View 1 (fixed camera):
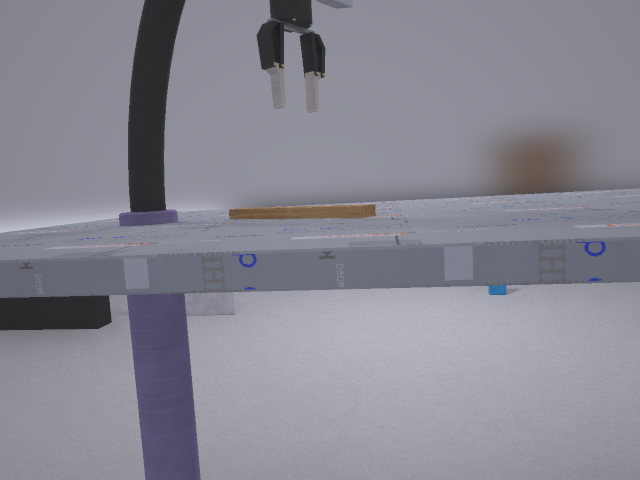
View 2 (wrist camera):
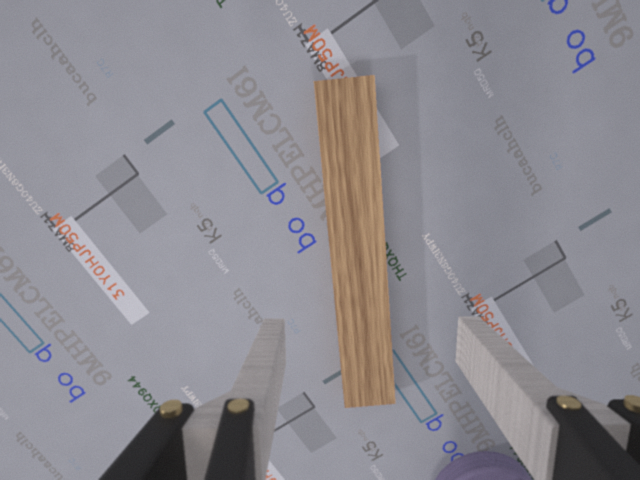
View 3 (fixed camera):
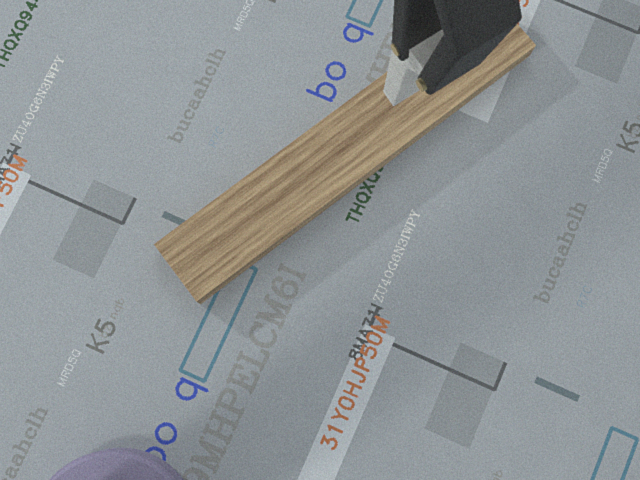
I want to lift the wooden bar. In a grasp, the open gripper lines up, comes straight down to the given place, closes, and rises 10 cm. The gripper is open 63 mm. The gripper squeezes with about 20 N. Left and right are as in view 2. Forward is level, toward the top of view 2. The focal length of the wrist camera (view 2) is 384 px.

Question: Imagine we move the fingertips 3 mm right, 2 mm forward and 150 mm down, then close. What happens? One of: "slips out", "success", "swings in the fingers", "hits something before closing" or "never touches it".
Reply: success

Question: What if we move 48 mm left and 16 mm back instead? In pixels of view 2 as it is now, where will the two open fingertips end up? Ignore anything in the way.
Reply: (160, 380) and (327, 378)

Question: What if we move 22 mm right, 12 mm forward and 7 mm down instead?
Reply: (343, 303) and (509, 301)

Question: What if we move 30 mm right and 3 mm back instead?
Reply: (366, 350) and (537, 348)
